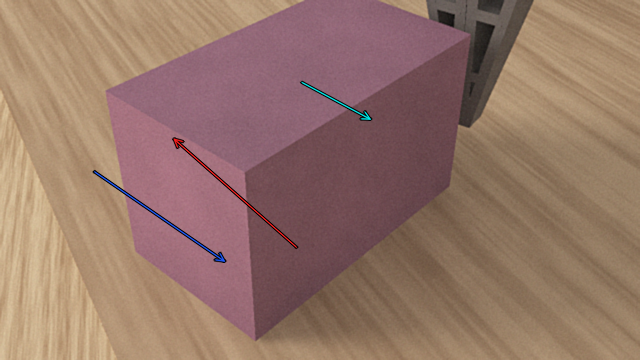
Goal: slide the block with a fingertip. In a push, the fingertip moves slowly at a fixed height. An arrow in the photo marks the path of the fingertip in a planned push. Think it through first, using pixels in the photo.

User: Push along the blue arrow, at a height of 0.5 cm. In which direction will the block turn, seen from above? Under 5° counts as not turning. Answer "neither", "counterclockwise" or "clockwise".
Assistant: Center of mass: (300, 144)
Path: (94, 171) to (224, 261)
Looking along the push, its line passes 3.3 cm right of the center of mass.
Pushing on the right turns it counterclockwise.
Answer: counterclockwise
